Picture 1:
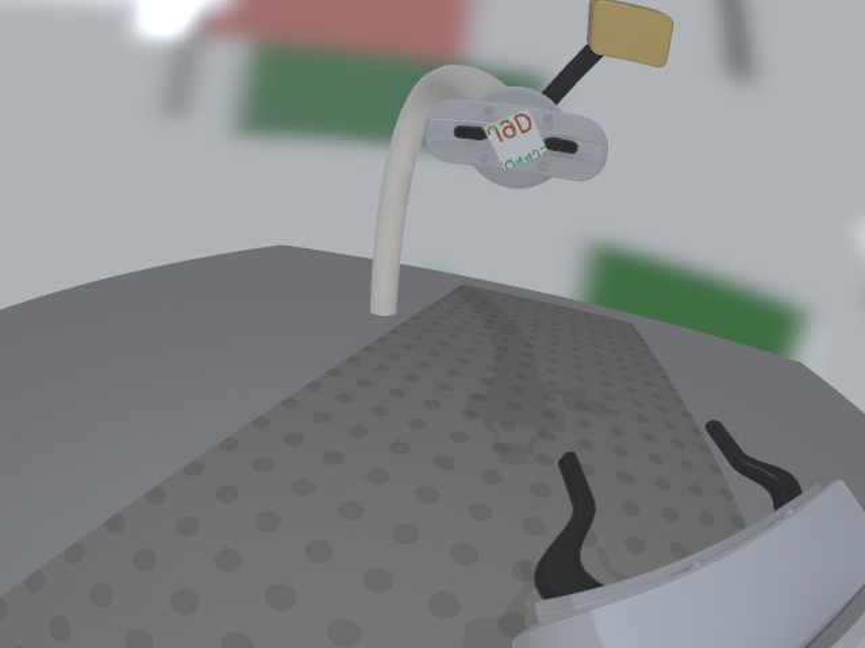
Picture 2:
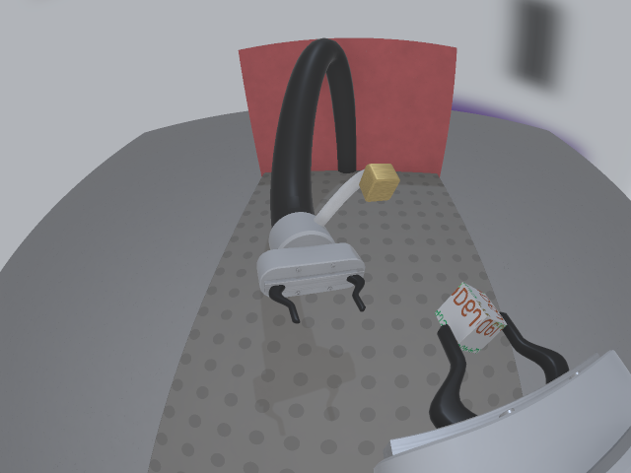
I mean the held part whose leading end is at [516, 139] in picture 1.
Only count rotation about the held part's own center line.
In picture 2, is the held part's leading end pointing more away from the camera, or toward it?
Away
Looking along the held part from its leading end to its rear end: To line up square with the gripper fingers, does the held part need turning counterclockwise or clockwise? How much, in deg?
31° clockwise
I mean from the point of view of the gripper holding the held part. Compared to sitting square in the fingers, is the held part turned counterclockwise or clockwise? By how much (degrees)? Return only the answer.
31° clockwise
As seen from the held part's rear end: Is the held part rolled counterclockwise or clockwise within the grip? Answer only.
Clockwise
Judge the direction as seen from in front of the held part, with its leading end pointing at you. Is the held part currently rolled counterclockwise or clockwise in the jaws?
Counterclockwise
